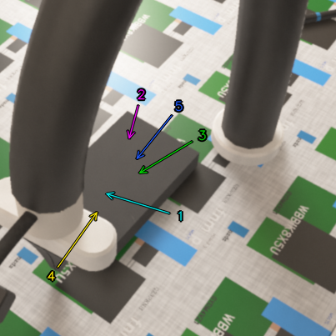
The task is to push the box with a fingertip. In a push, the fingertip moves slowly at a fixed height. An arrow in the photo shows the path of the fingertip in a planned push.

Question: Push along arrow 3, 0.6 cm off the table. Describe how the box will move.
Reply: It slides along with almost no turn.
